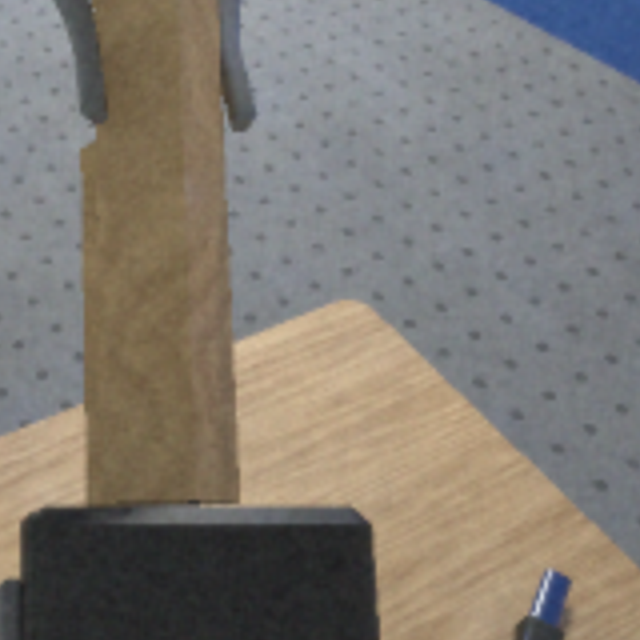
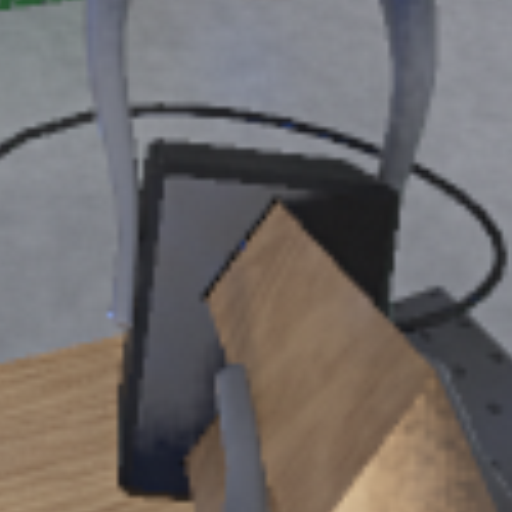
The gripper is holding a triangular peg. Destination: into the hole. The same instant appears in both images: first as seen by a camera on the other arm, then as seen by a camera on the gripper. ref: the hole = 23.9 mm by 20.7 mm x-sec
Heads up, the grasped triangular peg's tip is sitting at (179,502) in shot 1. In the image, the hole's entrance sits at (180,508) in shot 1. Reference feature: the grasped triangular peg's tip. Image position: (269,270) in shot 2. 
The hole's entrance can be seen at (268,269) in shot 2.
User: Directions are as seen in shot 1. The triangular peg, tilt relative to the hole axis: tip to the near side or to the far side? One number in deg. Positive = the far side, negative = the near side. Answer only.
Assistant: 0
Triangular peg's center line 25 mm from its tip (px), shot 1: (173,345)
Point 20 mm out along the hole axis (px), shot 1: (176,381)
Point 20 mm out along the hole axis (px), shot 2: (283,293)
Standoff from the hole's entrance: 0.9 mm
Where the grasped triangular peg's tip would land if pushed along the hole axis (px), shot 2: (269,269)
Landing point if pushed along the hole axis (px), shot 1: (179,508)
